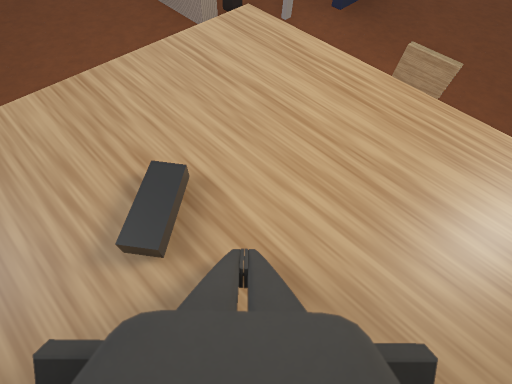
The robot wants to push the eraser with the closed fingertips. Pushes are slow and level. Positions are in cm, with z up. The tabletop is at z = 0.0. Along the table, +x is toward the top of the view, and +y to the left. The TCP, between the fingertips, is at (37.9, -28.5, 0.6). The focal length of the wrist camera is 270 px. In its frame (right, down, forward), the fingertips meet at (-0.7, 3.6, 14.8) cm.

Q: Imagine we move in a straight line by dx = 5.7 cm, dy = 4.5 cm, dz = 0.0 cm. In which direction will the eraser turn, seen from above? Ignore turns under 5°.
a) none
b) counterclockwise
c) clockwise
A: b
